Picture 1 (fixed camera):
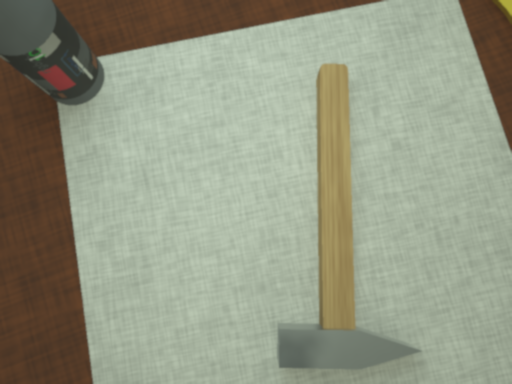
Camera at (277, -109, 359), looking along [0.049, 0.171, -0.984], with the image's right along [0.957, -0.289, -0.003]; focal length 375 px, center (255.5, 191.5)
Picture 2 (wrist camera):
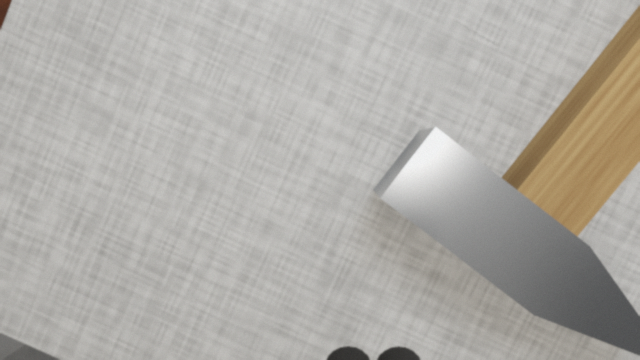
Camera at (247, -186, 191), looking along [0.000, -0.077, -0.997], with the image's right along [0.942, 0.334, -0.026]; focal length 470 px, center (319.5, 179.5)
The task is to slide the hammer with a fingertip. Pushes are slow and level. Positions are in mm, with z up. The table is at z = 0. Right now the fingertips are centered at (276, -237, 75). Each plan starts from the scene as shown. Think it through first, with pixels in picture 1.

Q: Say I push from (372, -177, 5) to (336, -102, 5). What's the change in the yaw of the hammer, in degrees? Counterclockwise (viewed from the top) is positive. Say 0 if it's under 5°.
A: Center of mass: (333, 325)
Path: (379, 301) to (315, 234)
Looking along the push, its line passes 45 mm right of the center of mass.
Pushing on the right turns it counterclockwise.
Answer: 24

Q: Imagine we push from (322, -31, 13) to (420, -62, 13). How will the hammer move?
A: Center of mass: (333, 325)
Path: (279, 165) to (387, 167)
Looking along the push, its line passes 143 mm left of the center of mass.
Pushing on the left turns it clockwise.
Answer: It slides, and turns clockwise by about 25° (seen from above).
